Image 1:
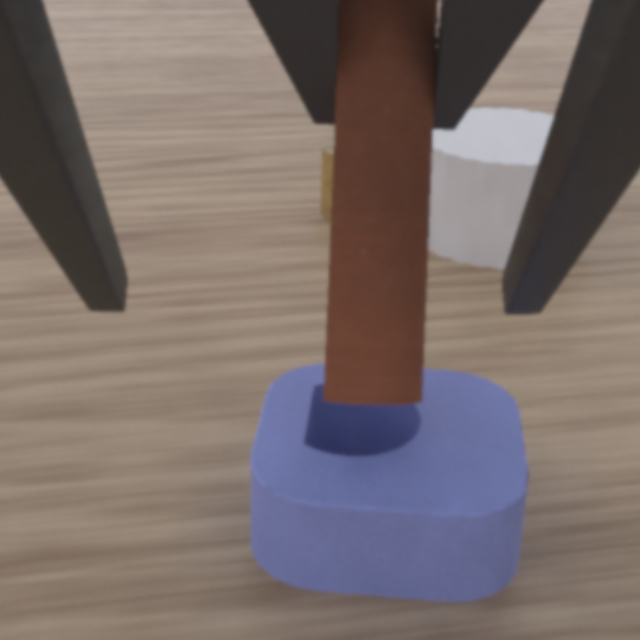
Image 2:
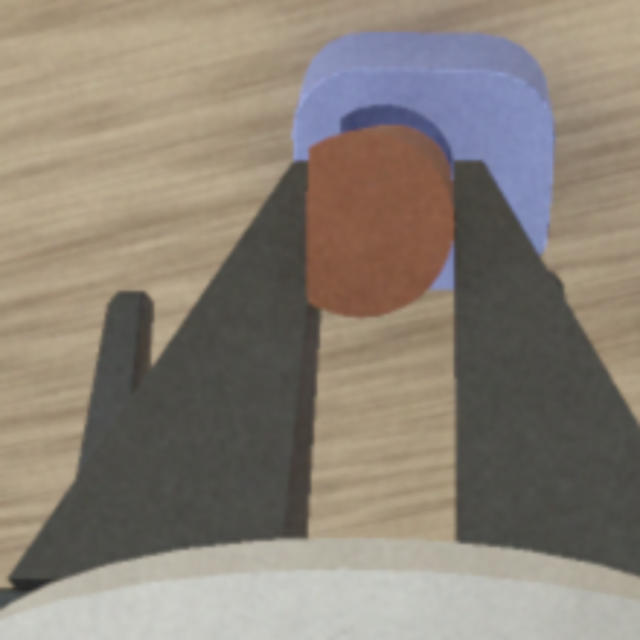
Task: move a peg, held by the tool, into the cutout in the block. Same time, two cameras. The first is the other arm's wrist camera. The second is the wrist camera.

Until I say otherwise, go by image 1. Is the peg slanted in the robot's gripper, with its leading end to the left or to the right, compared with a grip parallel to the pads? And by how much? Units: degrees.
right, 1°

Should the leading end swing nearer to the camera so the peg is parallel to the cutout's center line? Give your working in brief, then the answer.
If it were straight, the peg would be seen about 59° from end-on
It's seen about 84° from end-on
Its rear end leans 84 - 59 = 25° further from the camera, so its leading end points nearer to the camera
=> no

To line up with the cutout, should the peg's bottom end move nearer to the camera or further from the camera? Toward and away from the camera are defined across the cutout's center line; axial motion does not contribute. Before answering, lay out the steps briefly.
Image 1: leading end at x=360, y=397, cutout at x=351, y=416
Image 2: leading end at x=391, y=186, cutout at x=384, y=167
Let g be the gap along the axis, d the offset away from image 1's camera, and s the offset to the right in image 1
s ≈ 1.2 mm
In image 1 it looks 2.9 mm out along the axis: 0.84 g + 0.54 d = 2.9
In image 2 it looks 2.7 mm out along the axis: 0.47 g - 0.88 d - 0.11 s = 2.7
Solving: g = 4.1 mm, d = -1.0 mm
=> further
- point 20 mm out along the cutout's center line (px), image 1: x=356, y=297
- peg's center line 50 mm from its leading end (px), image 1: x=374, y=63
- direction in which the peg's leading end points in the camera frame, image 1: [-0.04, 1.00, -0.03]
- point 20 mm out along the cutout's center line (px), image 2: x=378, y=235
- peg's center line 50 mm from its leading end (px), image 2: x=368, y=214
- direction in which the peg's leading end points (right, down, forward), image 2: [0.01, -0.03, 1.00]
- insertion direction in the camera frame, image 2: [0.00, -0.45, 0.89]
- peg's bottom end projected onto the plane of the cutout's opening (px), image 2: x=392, y=173
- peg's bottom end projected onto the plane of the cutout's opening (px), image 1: x=359, y=420
